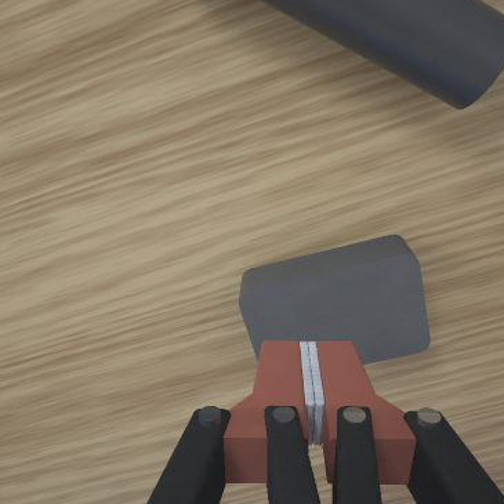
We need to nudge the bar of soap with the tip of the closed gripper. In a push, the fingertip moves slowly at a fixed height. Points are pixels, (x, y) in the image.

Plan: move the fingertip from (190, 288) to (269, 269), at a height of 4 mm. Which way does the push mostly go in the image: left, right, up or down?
right

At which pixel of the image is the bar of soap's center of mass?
(333, 310)

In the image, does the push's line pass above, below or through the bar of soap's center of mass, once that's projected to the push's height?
Above it

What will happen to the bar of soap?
It slides, and turns clockwise by about 15° (seen from above).
